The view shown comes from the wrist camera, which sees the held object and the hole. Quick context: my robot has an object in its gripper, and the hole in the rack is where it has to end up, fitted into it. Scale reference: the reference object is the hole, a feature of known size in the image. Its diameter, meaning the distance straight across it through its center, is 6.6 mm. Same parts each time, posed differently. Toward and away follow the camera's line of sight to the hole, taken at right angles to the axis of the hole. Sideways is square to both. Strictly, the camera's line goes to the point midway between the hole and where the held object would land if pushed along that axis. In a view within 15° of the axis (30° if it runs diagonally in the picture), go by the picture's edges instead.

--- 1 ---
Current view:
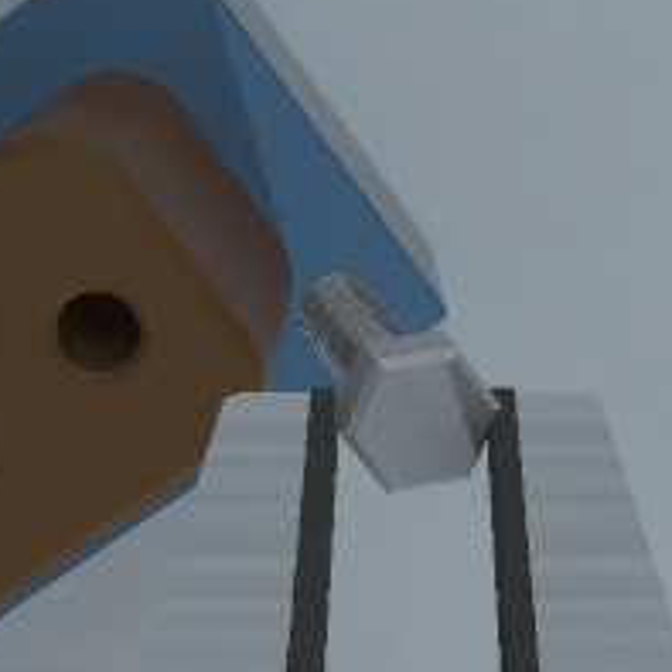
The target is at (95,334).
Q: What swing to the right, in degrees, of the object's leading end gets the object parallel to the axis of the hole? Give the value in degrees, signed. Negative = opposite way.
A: +15
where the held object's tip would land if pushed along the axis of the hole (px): (336,303)

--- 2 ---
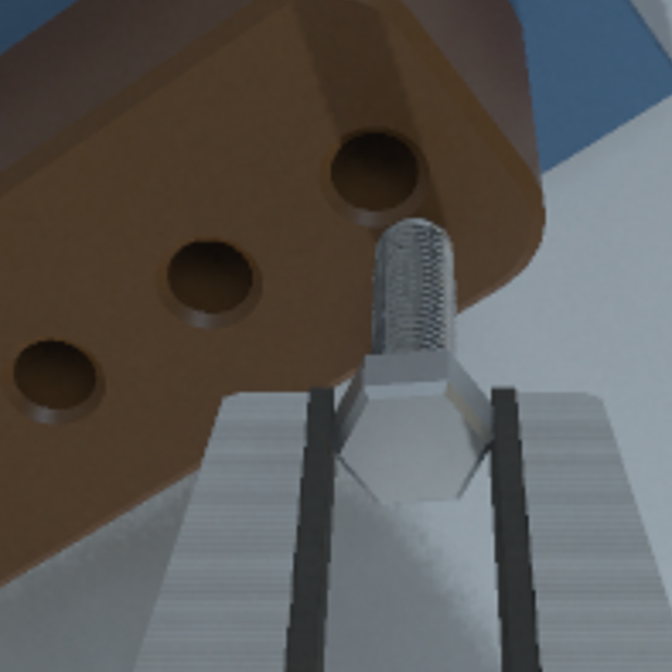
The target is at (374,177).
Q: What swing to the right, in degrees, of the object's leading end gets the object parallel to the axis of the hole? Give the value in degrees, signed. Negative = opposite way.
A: 0
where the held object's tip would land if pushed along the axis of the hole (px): (414,246)

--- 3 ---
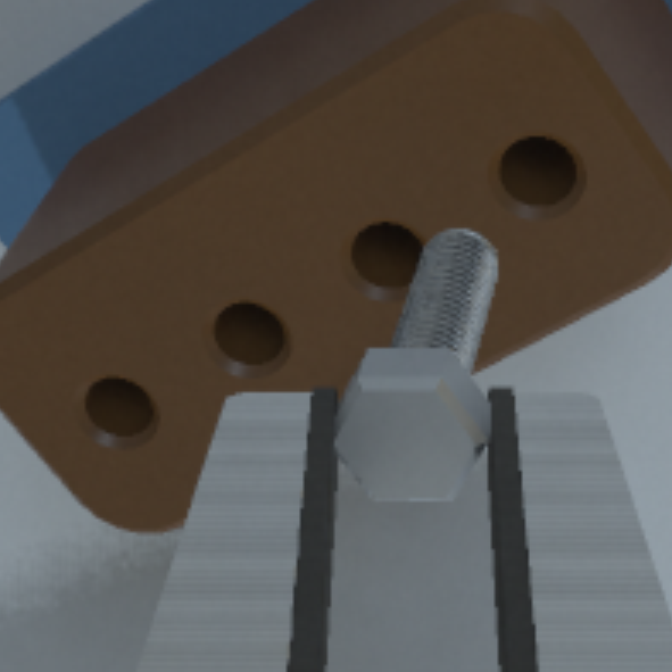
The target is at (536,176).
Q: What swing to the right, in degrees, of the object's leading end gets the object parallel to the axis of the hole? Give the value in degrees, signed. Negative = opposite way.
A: -1
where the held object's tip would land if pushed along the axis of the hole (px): (487,159)

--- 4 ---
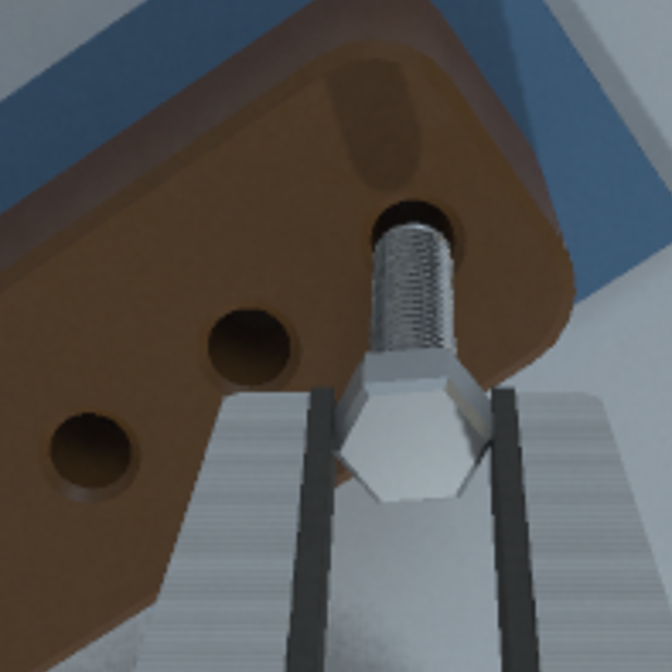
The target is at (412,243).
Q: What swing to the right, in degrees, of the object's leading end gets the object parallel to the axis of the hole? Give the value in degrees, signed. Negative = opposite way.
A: -2
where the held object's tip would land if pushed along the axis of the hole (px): (411,241)

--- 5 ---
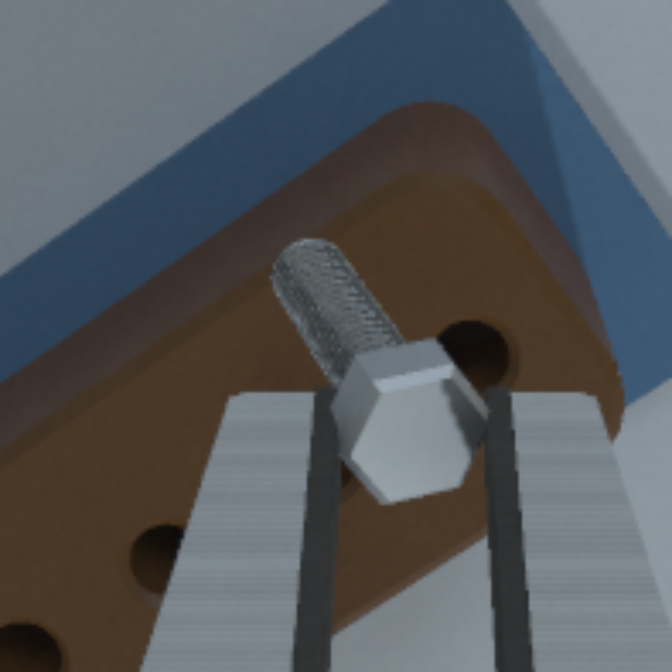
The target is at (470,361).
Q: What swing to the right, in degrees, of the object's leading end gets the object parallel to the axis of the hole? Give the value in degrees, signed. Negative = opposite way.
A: +19
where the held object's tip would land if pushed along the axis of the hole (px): (314,238)
